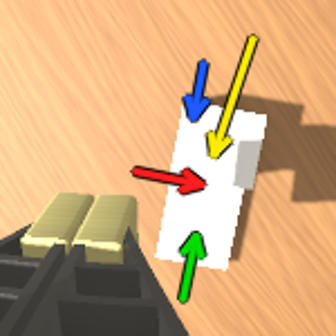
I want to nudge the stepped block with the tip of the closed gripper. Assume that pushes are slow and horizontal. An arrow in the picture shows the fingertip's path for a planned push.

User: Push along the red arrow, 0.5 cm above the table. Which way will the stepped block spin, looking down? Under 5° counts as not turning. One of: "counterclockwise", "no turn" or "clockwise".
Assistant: counterclockwise
